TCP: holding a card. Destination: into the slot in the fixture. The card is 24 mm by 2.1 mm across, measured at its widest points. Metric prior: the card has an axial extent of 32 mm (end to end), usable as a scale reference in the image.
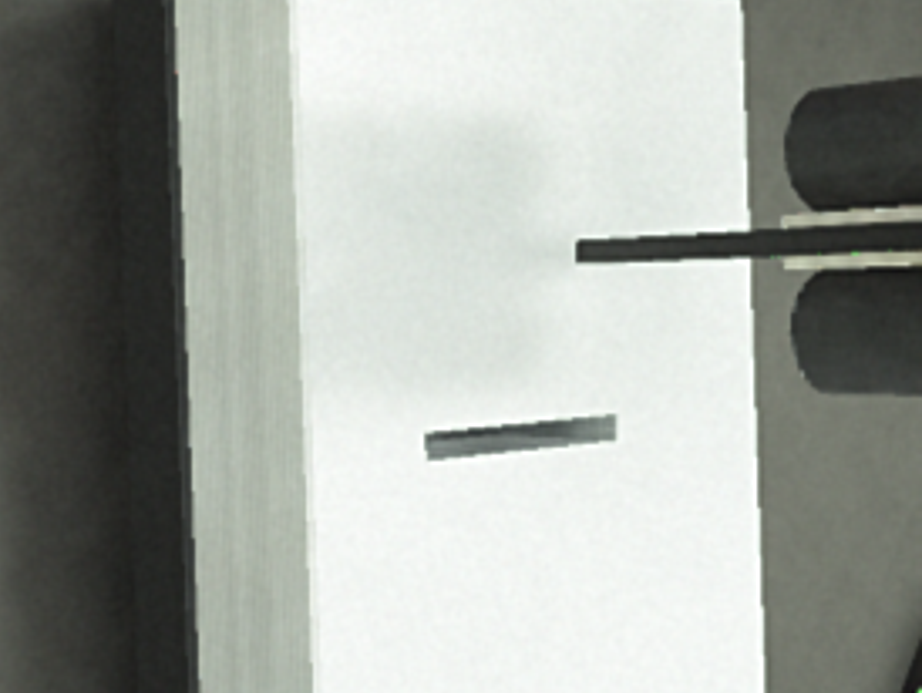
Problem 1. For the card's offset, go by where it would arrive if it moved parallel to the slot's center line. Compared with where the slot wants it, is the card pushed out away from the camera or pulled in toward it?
Pushed out

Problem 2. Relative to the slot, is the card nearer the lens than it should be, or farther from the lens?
Farther

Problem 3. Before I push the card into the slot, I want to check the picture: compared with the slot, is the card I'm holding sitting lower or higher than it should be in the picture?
higher
